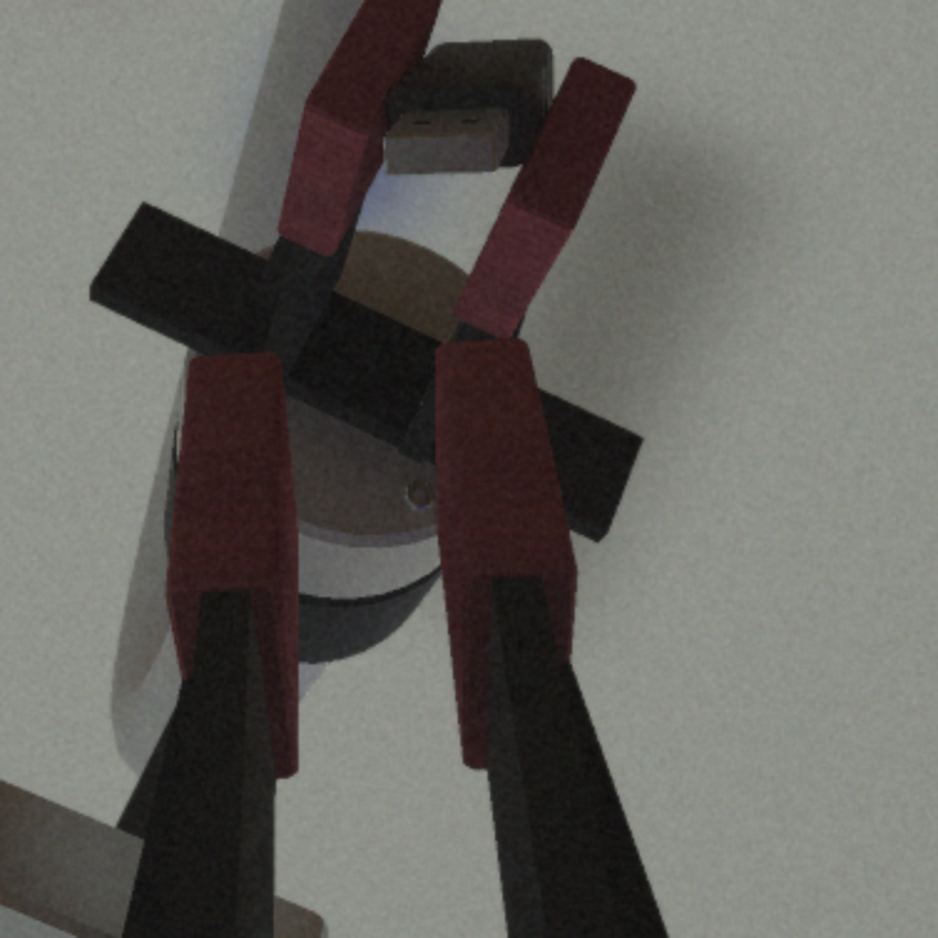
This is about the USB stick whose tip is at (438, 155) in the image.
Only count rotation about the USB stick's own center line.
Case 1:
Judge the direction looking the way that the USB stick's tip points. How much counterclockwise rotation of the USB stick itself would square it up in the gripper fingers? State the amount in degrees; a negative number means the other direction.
27
